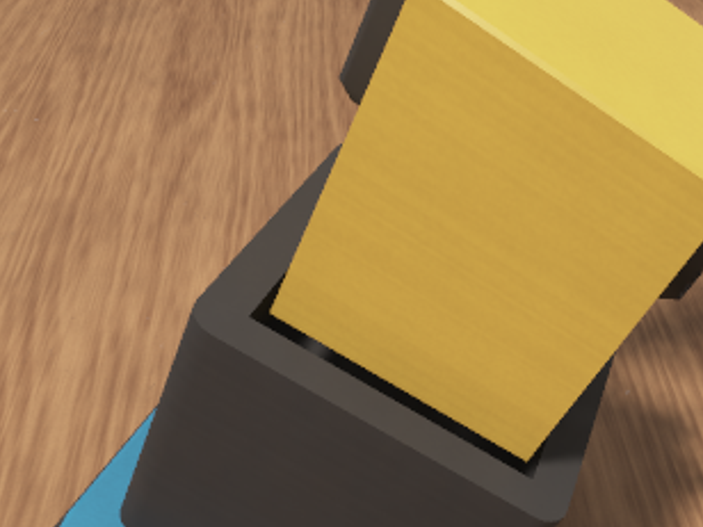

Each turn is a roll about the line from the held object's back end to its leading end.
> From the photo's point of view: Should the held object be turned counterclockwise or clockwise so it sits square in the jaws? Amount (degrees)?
0°
